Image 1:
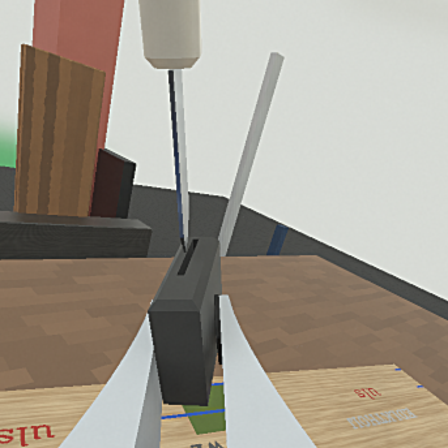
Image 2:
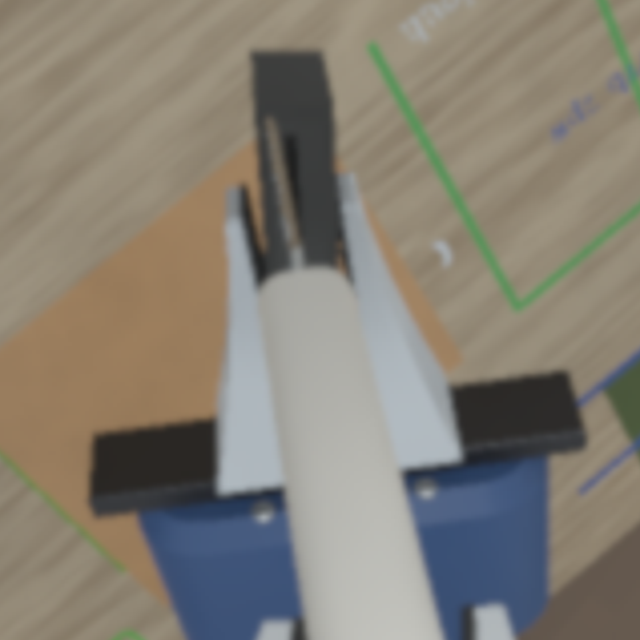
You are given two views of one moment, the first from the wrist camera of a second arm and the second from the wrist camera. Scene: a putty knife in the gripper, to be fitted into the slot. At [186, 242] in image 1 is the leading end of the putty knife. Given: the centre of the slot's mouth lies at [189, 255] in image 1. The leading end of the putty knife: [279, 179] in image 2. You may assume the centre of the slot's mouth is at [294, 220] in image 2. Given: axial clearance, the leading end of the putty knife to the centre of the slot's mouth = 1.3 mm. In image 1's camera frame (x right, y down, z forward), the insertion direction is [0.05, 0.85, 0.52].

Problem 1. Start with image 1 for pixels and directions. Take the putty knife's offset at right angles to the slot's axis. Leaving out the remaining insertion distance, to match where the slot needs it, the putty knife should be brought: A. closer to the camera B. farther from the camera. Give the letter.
A
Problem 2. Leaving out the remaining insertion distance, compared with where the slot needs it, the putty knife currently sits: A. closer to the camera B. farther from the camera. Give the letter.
B
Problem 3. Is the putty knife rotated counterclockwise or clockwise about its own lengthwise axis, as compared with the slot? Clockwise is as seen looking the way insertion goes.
counterclockwise
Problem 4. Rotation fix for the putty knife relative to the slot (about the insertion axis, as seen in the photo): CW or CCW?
CW
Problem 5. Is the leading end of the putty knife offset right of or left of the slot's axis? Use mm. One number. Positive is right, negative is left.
0
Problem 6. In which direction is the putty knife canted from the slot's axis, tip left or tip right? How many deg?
2 degrees left
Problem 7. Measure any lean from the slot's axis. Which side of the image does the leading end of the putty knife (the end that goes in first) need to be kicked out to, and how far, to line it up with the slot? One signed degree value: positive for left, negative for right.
-2°
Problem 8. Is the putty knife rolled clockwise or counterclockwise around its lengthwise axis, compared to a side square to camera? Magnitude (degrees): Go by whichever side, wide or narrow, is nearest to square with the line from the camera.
5 degrees clockwise
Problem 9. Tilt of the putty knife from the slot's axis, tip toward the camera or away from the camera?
away
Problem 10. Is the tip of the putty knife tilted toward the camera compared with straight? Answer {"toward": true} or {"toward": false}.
{"toward": false}
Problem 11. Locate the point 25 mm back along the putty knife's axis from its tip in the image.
[181, 157]
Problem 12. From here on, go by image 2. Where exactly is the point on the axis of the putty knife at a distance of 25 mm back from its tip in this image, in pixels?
[295, 259]
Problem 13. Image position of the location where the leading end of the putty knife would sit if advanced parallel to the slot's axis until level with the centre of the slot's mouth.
[279, 176]
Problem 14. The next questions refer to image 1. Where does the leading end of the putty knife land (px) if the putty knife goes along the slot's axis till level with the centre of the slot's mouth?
[186, 246]
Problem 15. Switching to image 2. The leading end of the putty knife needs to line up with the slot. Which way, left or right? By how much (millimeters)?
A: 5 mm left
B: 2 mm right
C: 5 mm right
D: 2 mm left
B
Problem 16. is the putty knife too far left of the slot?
yes
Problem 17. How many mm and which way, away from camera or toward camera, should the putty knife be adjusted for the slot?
7 mm away from the camera.
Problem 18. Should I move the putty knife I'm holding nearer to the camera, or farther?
I should move it farther.
